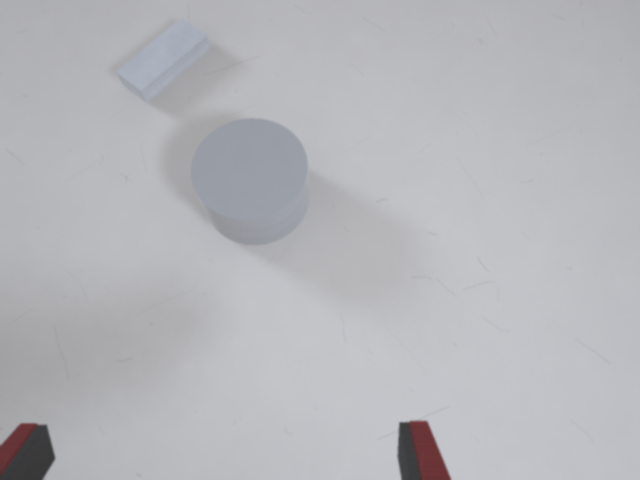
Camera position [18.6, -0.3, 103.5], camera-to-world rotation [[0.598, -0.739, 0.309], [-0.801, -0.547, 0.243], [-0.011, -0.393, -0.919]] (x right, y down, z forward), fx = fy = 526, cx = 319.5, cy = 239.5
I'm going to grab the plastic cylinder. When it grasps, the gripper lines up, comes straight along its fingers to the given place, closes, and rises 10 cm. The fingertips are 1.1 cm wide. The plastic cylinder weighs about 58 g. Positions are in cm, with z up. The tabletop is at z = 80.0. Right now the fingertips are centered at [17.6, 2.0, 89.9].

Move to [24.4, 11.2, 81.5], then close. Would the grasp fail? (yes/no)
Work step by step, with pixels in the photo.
Open fingertips: [114, 199] and [292, 197]
Their height above the table: 1.5 cm
Way in: a finger hits the plastic cylinder at [290, 202].
Answer: yes

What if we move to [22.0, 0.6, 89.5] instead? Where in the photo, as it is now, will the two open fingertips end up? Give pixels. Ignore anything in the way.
[218, 335] and [530, 333]

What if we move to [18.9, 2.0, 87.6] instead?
[124, 404] and [413, 402]

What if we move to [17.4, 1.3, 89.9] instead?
[67, 464] and [418, 462]
